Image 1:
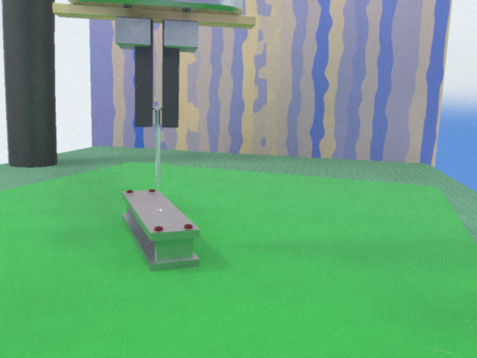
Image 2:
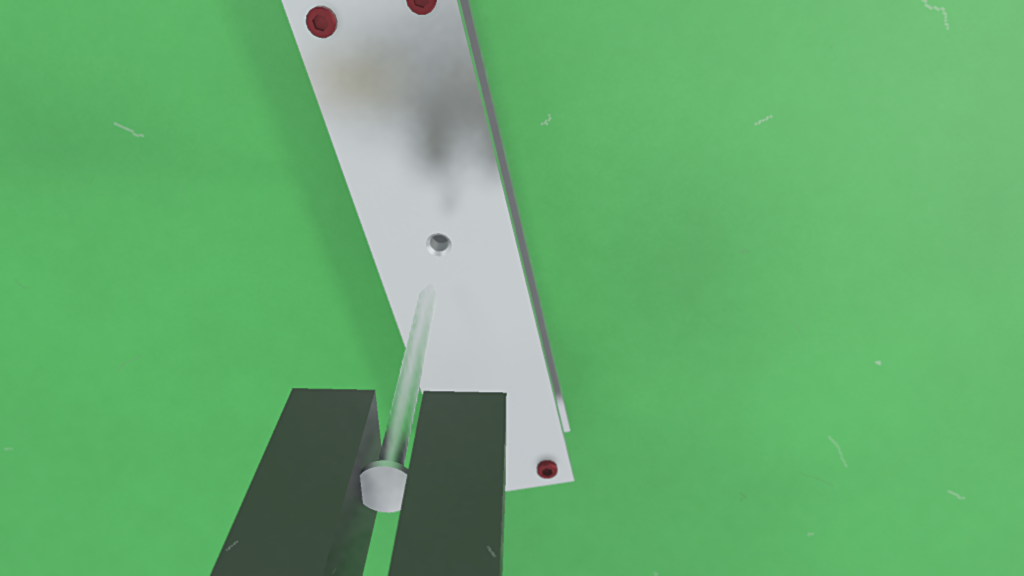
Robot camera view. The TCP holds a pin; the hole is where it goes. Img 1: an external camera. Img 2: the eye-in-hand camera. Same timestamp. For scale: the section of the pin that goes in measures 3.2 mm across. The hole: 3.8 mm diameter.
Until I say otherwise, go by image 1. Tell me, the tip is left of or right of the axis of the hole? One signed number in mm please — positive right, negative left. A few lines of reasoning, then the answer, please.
Tip at x=158, y=187, hole at x=158, y=210
Gap along the axis ≈ 15.4 mm
Pushed straight in, it lands at x=158, y=210
Its miss has a component of 0.2 px left
Scale that way ≈ 1.53 px/mm
Offset = 0.2 / 1.53 = 0.1 mm
Final answer: -0.1
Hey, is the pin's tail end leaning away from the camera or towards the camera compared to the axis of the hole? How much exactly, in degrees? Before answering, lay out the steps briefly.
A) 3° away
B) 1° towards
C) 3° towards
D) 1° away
If it were straight, the pin would be seen about 79° from end-on
It's seen about 76° from end-on
Its tail end leans 79 - 76 = 3° towards the camera, so its tip points away from the camera
Final answer: C
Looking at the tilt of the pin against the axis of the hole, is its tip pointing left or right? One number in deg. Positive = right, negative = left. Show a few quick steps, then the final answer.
Tip at x=158, y=187
50 mm back along its center line: x=157, y=110
If it were straight, that would be at x=158, y=110
The difference has a component of 1.1 px left
At about 1.6 px/mm, that's 1.1 / 1.6 = 0.7 mm
Its tail end leans asin(0.7 / 50) = 1° that way, so its tip points right
Final answer: +1
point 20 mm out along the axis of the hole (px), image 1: x=158, y=180
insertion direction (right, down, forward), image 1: [-0.03, 0.98, 0.17]
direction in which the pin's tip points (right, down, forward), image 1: [-0.03, 0.98, 0.22]
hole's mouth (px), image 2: x=438, y=244
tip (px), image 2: x=430, y=284
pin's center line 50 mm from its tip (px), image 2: x=387, y=478
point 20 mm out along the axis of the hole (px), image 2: x=426, y=296
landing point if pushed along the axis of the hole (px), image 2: x=439, y=245
